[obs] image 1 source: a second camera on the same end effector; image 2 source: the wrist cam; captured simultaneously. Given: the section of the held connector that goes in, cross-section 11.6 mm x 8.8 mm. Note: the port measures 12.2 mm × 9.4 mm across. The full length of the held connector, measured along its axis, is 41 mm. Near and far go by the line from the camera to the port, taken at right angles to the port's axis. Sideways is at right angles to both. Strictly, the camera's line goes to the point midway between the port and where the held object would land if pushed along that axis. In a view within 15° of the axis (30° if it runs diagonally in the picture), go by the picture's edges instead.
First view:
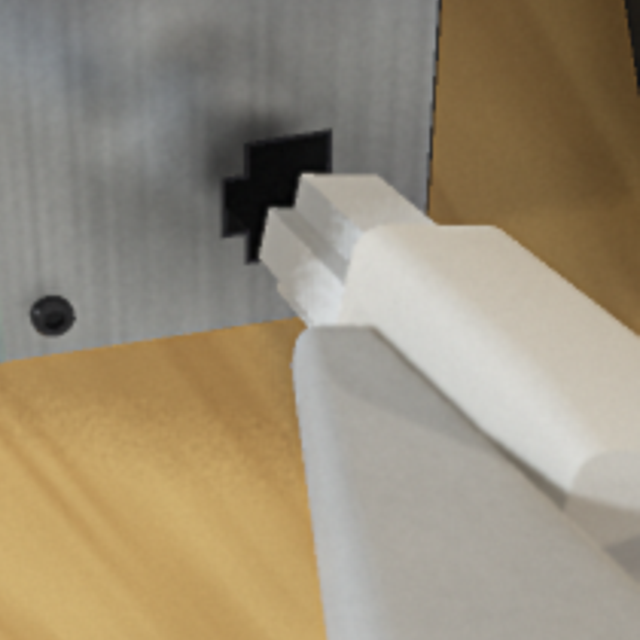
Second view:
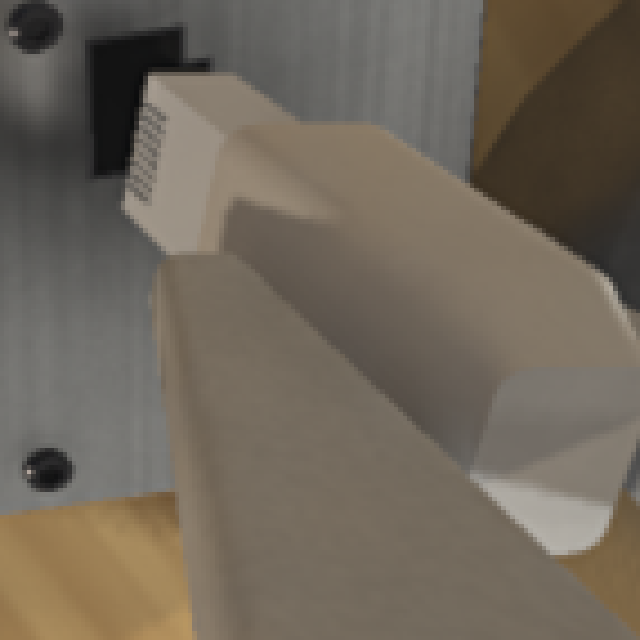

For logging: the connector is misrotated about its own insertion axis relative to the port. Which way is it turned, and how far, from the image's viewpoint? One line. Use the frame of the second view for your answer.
clockwise 10 degrees

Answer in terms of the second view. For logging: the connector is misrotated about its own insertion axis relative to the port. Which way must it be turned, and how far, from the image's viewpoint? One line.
counterclockwise 10 degrees

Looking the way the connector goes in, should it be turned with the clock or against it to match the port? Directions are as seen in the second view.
Against it
